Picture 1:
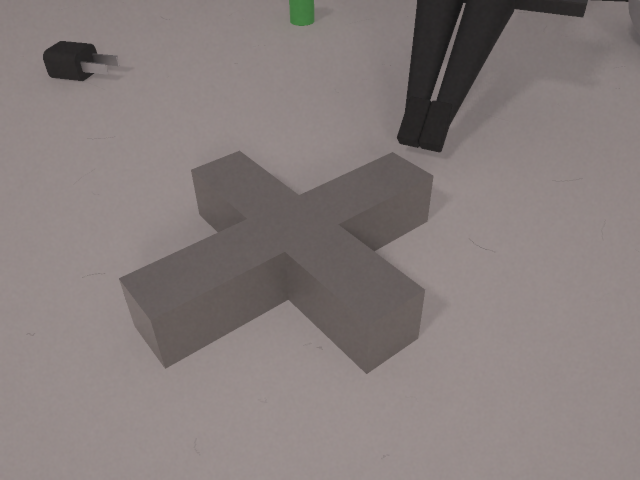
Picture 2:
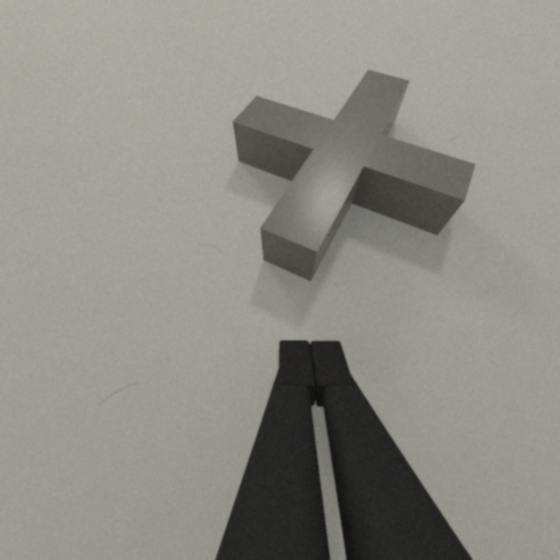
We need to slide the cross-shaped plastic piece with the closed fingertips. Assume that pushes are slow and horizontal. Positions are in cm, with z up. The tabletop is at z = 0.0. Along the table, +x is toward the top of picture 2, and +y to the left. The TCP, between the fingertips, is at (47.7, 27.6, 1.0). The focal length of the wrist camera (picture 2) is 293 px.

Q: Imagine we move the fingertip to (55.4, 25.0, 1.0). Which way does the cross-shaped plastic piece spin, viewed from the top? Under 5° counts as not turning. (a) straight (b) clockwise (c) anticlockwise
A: a

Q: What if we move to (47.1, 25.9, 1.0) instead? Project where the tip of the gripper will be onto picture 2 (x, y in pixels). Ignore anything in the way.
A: (360, 366)

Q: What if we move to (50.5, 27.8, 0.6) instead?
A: (299, 282)
